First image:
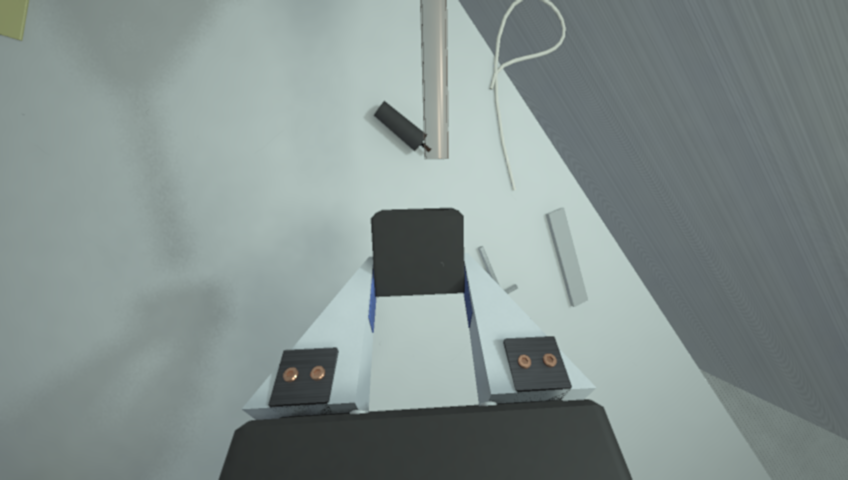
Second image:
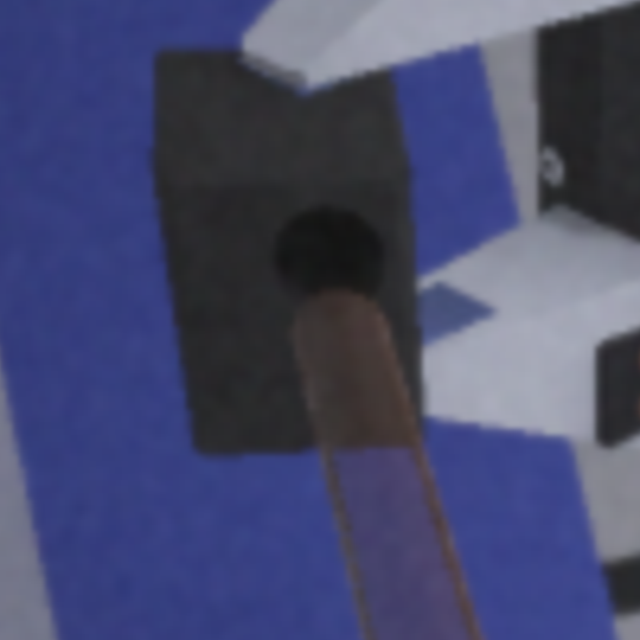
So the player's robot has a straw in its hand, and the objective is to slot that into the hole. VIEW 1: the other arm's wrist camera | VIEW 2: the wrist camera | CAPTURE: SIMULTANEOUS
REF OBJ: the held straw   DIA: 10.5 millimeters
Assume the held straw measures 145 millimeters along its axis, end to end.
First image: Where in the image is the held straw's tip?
[436, 159]
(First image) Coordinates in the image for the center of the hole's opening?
[433, 209]
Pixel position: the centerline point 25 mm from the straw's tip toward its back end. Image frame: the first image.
[435, 96]
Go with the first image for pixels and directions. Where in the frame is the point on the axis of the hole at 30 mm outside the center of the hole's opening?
[431, 138]
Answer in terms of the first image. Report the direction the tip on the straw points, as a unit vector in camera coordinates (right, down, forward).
[0.02, 0.98, 0.20]
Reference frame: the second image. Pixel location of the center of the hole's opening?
[329, 261]
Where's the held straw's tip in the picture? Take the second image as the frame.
[340, 335]
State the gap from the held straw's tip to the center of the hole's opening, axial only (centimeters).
2.1
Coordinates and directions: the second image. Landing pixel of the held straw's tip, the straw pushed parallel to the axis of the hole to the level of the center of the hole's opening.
[329, 247]
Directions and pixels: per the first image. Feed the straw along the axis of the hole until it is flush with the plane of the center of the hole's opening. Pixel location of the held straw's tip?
[438, 209]
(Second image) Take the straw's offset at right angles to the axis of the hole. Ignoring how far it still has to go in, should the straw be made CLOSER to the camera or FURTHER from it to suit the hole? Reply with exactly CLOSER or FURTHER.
FURTHER
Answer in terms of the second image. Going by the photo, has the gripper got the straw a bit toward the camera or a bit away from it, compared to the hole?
A bit toward the camera, 2 mm.
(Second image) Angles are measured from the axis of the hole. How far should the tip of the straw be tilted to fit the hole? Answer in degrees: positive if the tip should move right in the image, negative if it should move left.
+4.0°
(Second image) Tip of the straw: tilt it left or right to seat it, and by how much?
Right by 4.0°
